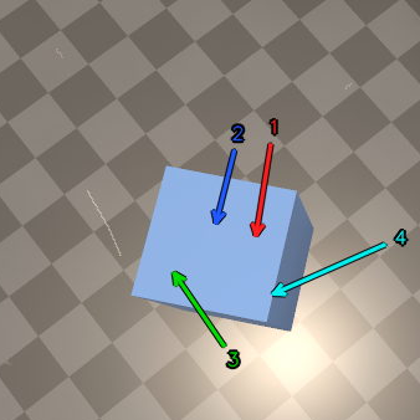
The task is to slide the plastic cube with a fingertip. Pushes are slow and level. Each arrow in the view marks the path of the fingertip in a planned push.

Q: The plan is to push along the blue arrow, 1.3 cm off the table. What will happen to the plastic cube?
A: It slides, and turns counterclockwise by about 20° (seen from above).

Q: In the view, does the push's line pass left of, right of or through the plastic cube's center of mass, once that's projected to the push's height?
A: Left of it

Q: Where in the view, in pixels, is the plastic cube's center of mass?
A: (235, 257)
